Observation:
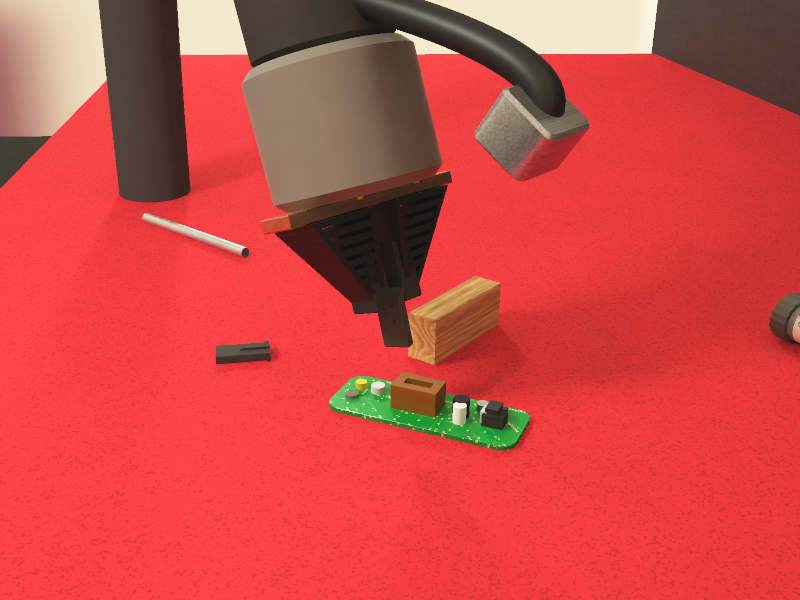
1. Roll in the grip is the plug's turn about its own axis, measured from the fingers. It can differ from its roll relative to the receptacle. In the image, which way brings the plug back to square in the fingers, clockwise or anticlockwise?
clockwise
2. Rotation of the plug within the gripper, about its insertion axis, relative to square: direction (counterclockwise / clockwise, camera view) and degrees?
counterclockwise, 16.9°
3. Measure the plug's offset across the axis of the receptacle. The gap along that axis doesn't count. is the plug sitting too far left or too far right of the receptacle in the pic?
too far left
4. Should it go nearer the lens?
Yes
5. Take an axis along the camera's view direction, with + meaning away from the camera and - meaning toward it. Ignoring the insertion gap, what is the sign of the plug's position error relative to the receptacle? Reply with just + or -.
+
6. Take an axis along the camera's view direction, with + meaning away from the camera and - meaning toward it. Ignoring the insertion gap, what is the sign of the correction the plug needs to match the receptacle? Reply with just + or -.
-
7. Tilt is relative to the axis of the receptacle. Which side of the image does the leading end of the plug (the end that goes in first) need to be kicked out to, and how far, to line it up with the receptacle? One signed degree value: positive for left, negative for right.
11.4°
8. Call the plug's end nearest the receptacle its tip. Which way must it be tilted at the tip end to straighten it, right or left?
left
